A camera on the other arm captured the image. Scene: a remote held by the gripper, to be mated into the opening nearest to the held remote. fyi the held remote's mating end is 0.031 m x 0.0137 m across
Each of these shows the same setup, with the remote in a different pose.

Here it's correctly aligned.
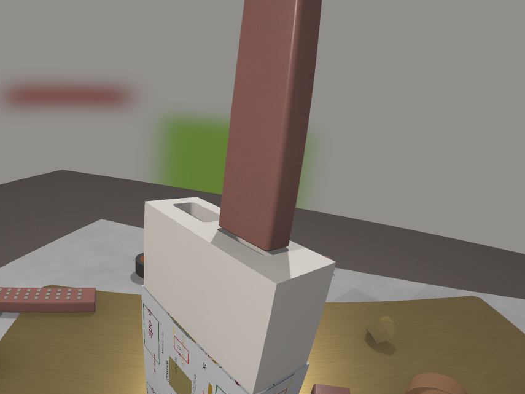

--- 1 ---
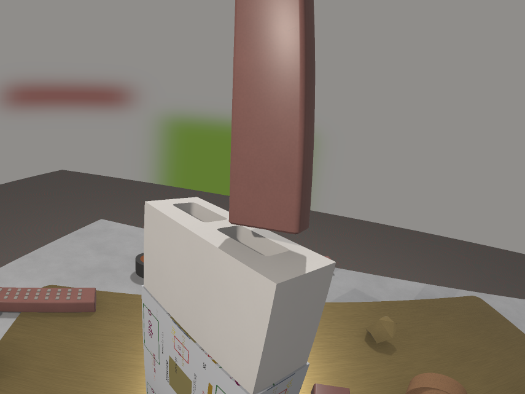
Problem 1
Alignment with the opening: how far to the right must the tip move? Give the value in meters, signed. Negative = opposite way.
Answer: -0.0060

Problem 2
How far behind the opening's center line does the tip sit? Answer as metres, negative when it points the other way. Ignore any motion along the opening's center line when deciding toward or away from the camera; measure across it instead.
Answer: -0.0015

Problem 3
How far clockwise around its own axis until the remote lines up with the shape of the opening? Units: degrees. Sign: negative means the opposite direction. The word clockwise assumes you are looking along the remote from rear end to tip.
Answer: +18

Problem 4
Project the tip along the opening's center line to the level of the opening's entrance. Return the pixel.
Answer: [265, 242]

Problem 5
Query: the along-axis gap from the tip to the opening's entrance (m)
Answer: 0.0071 m
